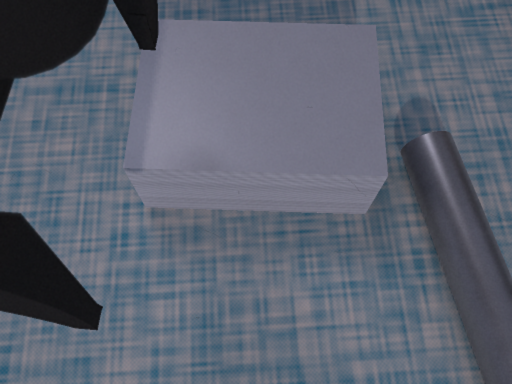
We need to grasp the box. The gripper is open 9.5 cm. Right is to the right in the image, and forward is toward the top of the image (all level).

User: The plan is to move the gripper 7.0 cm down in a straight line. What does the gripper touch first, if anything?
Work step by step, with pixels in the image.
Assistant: Path of the gripper's tip: [123, 163] to [161, 230]
Height above the table: 9.7 cm to 2.7 cm
After 4.9 cm, a finger hits the box at [175, 118].
Answer: The box
